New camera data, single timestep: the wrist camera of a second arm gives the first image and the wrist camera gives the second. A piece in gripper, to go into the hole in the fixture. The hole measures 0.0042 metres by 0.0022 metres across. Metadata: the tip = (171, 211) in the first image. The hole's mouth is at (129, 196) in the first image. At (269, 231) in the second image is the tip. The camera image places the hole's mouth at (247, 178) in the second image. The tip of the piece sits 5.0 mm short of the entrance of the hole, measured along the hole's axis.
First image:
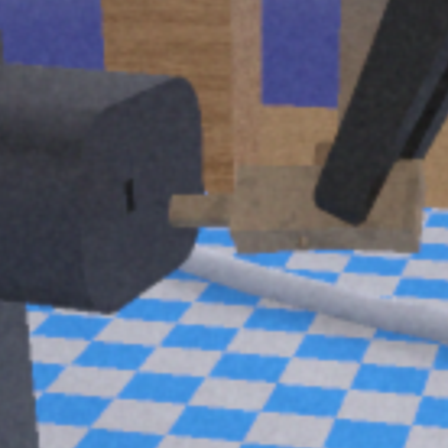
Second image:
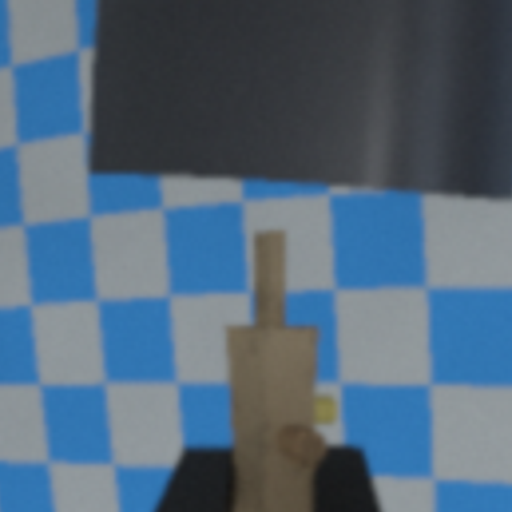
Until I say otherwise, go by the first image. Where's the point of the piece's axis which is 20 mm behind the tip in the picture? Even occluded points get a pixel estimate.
(323, 208)

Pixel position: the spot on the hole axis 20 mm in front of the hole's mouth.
(276, 212)

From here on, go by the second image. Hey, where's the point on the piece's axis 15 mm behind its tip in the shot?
(271, 388)

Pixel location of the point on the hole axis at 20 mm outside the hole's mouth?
(236, 385)

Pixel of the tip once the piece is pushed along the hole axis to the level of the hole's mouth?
(272, 179)

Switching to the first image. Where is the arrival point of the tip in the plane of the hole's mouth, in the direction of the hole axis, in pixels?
(136, 207)

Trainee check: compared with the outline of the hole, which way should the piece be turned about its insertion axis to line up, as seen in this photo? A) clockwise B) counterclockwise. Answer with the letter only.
B

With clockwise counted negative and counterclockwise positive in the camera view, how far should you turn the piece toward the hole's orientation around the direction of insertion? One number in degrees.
+48°

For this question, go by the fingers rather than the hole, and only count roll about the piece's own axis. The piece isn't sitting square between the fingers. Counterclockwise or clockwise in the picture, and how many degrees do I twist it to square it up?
Counterclockwise, 27°

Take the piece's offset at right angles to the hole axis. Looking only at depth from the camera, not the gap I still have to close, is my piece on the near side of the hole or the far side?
It's on the far side.

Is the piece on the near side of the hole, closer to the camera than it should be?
No

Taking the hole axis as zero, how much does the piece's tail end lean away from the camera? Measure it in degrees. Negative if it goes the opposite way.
5

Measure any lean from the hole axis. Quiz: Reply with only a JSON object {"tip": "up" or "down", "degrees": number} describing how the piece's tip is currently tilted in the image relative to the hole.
{"tip": "down", "degrees": 7}

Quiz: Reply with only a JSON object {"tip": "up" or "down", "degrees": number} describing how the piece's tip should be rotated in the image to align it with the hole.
{"tip": "up", "degrees": 7}
